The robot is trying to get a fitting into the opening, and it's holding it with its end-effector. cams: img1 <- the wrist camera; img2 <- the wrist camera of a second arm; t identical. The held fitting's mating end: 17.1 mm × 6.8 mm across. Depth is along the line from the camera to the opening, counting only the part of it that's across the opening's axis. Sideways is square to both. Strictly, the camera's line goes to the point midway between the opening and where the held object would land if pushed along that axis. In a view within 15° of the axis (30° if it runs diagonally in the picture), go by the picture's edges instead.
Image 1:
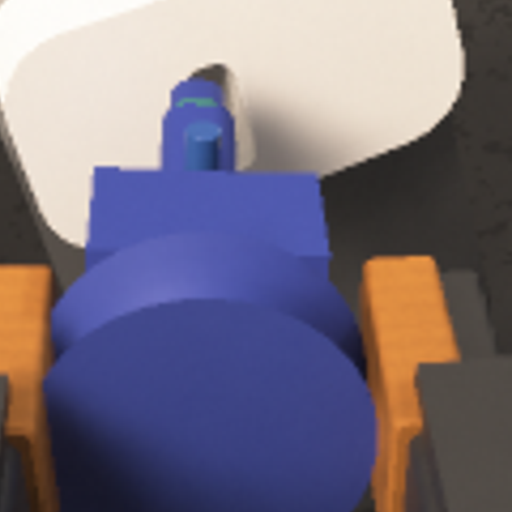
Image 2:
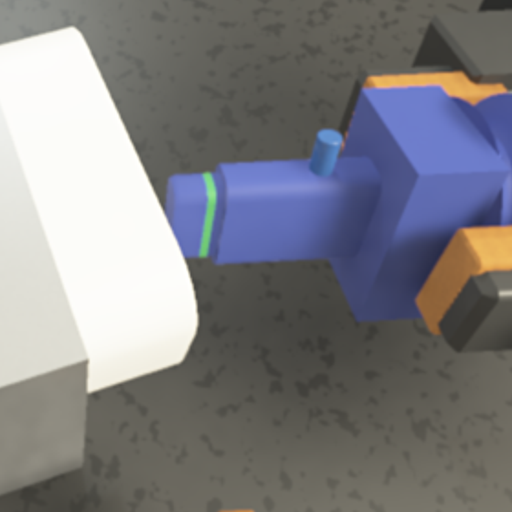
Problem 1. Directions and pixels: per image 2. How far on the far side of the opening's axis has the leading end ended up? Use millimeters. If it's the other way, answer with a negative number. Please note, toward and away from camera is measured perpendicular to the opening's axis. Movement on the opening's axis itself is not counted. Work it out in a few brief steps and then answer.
Image 2: leading end at [168, 217], opening at [127, 215]
Image 1: leading end at [195, 132], opening at [221, 120]
Let g be the gap along the axis, d the offset away from image 2's camera, and s the offset downward in image 2
s ≈ 2.6 mm
In image 2 it looks 6.8 mm out along the axis: 0.98 g - 0.22 d = 6.8
In image 1 it looks -0.3 mm out along the axis: 0.54 g + 0.82 d + 0.2 s = -0.3
Solving: g = 5.8 mm, d = -4.9 mm
Answer: -4.9

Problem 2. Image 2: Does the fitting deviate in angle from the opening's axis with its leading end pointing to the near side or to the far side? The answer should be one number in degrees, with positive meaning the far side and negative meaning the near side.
6

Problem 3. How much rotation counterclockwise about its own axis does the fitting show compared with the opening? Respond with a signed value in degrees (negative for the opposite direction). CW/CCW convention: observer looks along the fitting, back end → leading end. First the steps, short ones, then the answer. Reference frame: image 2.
Across its leading end, its midline runs from [165, 205] to [171, 231]
Matched to the opening, that would run from [166, 201] to [171, 234]
So it's rolled about 17° clockwise
Answer: -17

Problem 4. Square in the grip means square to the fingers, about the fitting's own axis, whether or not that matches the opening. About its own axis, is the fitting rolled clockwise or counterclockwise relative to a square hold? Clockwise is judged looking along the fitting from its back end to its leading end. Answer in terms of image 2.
Clockwise

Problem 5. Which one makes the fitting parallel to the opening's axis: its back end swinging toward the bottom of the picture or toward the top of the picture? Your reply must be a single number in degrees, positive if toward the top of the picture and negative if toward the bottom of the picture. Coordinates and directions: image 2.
14

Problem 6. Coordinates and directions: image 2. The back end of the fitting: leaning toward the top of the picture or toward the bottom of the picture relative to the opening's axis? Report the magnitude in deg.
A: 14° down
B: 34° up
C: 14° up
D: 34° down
A
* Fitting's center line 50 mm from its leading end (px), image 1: [200, 406]
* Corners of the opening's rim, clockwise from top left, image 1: [179, 76], [230, 58], [261, 162], [212, 180]
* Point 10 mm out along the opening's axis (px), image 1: [242, 156]
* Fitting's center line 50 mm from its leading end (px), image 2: [450, 203]
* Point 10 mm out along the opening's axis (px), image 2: [178, 200]
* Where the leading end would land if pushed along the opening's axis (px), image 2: [137, 227]
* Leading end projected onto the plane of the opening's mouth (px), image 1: [183, 111]
